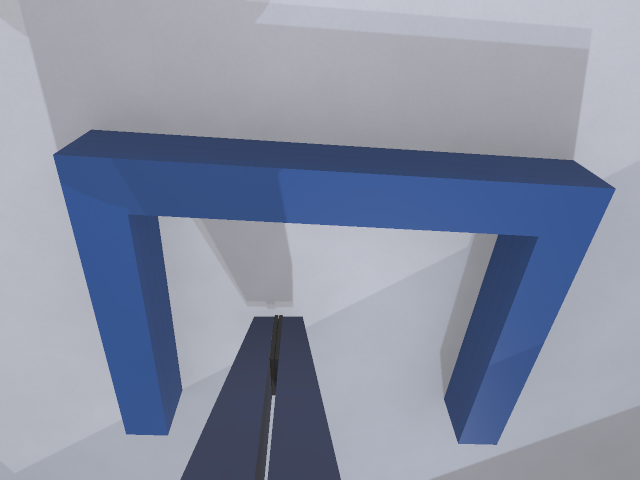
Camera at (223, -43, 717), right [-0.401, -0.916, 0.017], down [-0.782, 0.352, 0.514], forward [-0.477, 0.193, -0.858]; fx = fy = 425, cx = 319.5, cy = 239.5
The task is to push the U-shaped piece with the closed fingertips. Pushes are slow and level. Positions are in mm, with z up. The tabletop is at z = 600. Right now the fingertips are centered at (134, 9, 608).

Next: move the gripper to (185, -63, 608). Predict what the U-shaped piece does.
It slides along with almost no turn.
